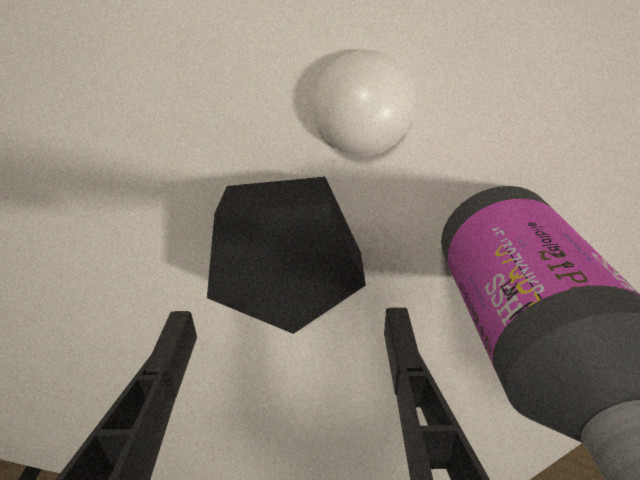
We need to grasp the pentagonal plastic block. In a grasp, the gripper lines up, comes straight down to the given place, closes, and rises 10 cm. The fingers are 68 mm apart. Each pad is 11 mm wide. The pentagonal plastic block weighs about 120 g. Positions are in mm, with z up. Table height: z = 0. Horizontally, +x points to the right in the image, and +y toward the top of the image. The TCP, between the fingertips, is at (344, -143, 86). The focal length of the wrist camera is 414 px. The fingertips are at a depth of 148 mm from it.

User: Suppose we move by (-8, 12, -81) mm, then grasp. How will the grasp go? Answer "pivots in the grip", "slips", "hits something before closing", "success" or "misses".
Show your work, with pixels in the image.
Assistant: Open fingertips: (216, 194) and (350, 191)
Their height above the table: 5 mm
Way in: clear.
The fingers overlap it by 25 mm from their tips.
Width at the pads: 56 mm
Once gripped, the pads press on it about 20° from head-on.
Weight: about 120 g
Center of mass: (283, 254), 32 mm horizontally from the middle of where it's gripped
The pads can hold that.
Answer: success
